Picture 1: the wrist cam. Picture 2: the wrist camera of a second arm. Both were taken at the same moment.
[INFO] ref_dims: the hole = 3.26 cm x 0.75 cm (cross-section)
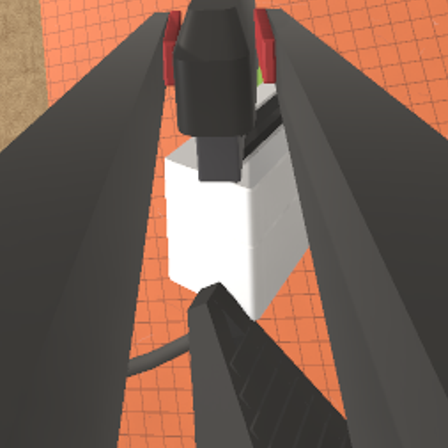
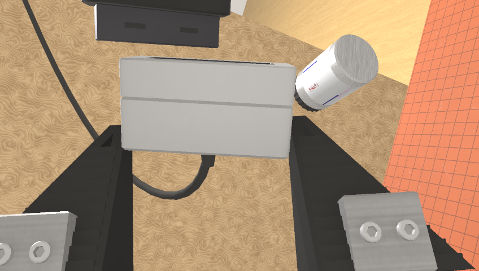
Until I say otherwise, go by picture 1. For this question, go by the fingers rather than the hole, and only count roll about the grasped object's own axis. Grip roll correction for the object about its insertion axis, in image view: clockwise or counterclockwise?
counterclockwise

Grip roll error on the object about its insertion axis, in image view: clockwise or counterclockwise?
clockwise

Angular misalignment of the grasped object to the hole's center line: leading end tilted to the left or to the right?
Right

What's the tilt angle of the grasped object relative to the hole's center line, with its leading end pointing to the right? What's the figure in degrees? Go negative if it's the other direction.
2

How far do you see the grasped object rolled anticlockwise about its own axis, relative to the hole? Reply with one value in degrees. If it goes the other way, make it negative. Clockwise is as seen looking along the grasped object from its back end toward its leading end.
28

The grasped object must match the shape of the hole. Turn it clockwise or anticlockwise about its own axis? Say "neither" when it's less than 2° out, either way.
Clockwise

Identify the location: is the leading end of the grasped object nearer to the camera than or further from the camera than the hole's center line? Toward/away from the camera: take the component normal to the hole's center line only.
Nearer

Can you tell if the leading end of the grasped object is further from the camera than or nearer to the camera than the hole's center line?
Nearer
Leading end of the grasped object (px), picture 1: (226, 134)
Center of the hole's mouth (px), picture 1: (264, 121)
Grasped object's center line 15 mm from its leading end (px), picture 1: (221, 55)
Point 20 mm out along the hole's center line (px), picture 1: (261, 26)
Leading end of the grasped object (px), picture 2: (159, 44)
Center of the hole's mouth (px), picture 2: (211, 60)
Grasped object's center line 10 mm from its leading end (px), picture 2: (159, 5)
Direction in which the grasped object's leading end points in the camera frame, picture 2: [-0.05, 0.98, 0.21]
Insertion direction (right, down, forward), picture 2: [-0.05, 0.97, 0.24]
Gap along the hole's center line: 3.6 mm
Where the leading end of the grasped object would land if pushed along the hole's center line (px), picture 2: (159, 58)
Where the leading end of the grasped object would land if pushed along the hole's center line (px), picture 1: (227, 152)

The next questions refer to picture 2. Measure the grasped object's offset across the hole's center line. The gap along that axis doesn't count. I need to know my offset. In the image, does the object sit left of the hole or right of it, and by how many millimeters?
Left of it, 13.9 mm
